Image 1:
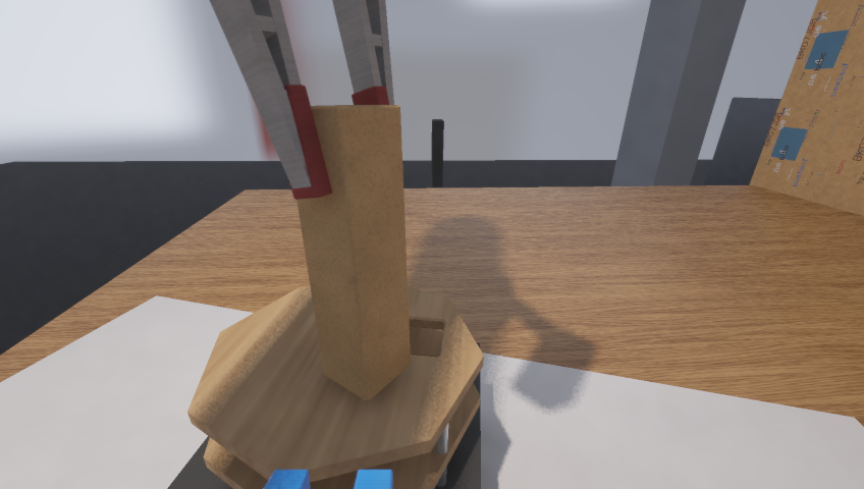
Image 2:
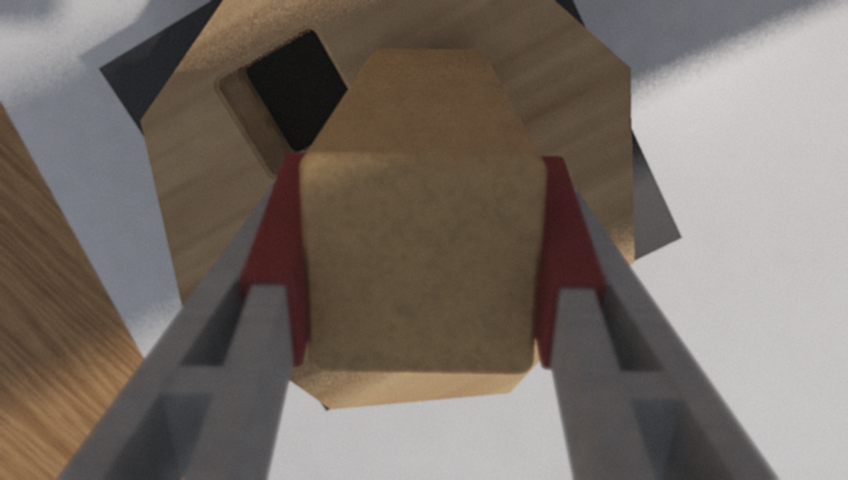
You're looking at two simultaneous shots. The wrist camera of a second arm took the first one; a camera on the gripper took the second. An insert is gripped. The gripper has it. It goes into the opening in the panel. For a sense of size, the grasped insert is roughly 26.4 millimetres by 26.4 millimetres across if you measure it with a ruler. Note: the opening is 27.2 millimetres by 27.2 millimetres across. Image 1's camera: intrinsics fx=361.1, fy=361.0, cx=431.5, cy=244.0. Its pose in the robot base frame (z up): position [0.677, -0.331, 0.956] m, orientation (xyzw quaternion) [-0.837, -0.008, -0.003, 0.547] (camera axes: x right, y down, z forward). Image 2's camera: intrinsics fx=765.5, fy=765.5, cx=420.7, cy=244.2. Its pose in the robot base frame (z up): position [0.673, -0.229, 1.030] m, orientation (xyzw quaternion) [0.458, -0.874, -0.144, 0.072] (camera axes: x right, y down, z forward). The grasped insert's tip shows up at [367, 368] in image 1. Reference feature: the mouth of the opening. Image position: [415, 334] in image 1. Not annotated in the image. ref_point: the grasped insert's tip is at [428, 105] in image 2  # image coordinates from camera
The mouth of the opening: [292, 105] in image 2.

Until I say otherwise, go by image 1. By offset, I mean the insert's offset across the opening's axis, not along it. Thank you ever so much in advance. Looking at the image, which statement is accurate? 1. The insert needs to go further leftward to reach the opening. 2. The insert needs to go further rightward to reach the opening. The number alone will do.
2
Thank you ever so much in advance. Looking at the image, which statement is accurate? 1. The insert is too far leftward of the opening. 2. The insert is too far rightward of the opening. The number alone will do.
1
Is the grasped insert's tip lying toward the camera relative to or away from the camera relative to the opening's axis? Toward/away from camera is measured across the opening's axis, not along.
toward
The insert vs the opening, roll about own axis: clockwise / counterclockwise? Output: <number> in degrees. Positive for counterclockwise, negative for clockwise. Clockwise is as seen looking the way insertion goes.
-29
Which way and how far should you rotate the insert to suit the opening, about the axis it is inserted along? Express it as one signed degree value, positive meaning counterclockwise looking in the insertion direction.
+29°
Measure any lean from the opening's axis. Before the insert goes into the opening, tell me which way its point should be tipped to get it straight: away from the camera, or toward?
Away
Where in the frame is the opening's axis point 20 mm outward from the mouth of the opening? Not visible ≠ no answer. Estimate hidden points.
[415, 299]
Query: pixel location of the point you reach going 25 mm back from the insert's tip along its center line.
[363, 317]
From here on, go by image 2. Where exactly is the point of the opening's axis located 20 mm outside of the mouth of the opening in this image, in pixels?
[277, 118]
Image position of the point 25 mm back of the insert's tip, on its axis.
[427, 127]
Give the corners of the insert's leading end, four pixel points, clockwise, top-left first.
[374, 50], [483, 51], [479, 158], [375, 156]
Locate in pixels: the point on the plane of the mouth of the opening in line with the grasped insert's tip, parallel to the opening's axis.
[428, 103]
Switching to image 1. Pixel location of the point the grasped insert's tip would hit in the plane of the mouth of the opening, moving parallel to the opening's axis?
[368, 374]
